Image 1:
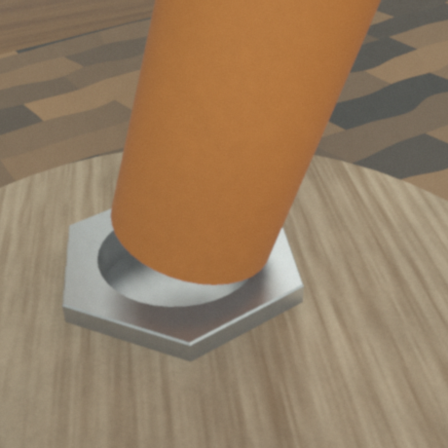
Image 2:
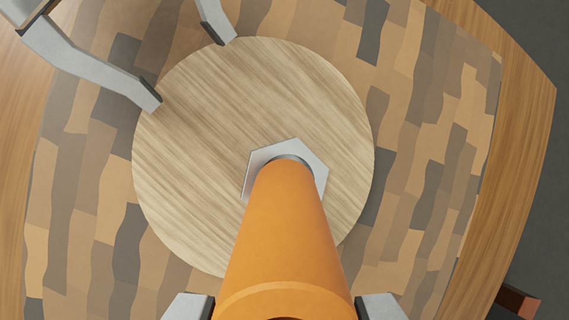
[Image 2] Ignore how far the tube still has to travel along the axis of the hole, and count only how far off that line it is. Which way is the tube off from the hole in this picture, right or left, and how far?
Left, 3.5 mm
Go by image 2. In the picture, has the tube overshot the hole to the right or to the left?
It has overshot to the left.
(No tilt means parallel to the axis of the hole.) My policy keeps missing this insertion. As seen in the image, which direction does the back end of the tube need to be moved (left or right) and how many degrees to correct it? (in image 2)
Right, 14.4 degrees
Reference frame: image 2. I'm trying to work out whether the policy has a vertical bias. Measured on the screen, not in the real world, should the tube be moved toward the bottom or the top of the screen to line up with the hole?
Top
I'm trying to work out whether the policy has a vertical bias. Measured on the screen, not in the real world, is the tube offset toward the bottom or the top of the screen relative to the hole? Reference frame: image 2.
Bottom
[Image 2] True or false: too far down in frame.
True
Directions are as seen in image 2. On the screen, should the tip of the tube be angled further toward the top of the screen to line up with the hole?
No
